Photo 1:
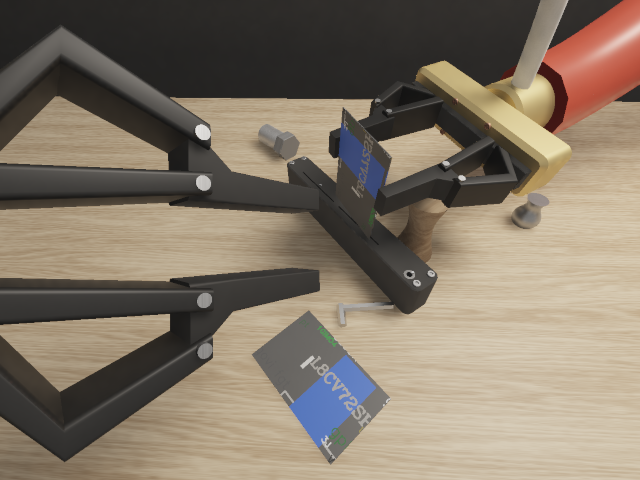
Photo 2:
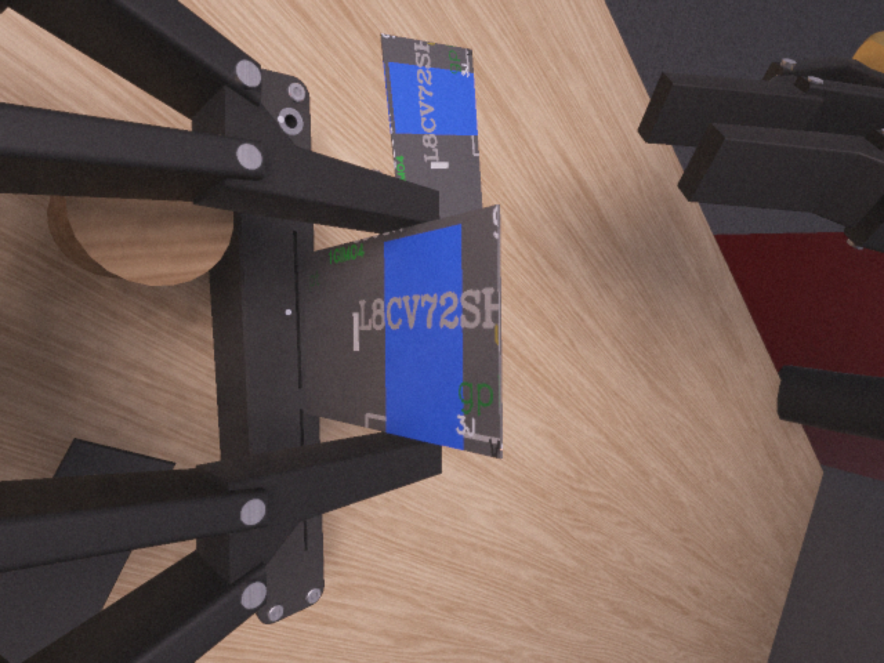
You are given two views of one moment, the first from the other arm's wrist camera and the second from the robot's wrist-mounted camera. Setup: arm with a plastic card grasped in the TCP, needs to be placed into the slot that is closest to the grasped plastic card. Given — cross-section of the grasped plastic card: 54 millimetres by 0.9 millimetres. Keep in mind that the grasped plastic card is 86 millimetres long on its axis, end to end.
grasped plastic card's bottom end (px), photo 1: [351, 216]
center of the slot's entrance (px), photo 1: [357, 224]
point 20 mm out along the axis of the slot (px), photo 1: [359, 207]
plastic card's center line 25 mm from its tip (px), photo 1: [355, 196]
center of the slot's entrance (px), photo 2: [297, 311]
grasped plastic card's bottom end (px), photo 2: [306, 333]
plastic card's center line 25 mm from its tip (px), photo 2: [346, 333]
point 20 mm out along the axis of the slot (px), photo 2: [324, 317]
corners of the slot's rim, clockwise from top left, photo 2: [293, 233], [296, 233], [301, 385], [298, 385]
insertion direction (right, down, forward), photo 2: [-0.64, -0.13, 0.76]
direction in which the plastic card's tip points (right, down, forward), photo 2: [-0.68, 0.01, 0.73]
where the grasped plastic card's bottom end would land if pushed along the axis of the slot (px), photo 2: [300, 331]
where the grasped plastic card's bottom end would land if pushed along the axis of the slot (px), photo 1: [351, 219]

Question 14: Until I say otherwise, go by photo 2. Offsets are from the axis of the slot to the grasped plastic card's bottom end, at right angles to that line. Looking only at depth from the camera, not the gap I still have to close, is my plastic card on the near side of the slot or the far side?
It's on the far side.

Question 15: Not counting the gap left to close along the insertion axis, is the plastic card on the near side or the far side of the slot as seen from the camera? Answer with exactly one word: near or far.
far

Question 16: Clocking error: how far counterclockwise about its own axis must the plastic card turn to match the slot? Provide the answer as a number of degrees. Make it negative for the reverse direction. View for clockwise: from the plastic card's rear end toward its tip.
5

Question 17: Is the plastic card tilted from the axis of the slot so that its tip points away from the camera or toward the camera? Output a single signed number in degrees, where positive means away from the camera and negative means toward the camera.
-1

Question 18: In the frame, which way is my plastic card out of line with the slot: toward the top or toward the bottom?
bottom

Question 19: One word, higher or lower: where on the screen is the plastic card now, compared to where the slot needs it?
lower
